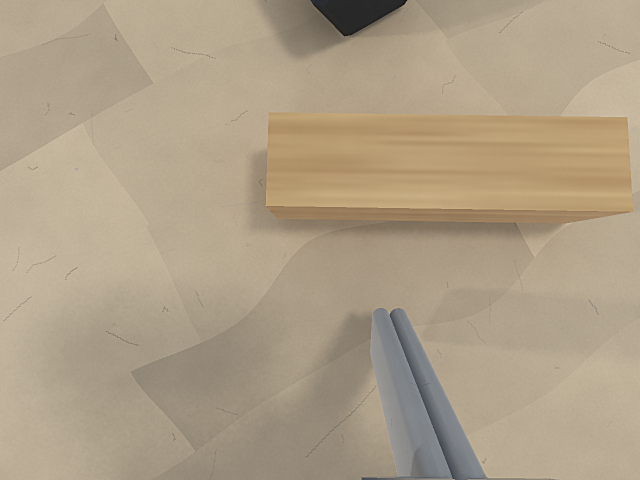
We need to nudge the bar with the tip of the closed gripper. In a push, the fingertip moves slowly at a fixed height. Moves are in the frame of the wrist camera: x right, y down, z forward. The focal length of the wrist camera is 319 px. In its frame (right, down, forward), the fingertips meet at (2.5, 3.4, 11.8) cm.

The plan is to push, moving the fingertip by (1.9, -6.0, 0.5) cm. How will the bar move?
It slides along with almost no turn.

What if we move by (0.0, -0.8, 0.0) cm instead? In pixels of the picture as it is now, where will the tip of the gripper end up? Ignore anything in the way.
(387, 309)

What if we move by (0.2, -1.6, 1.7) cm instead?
(382, 283)
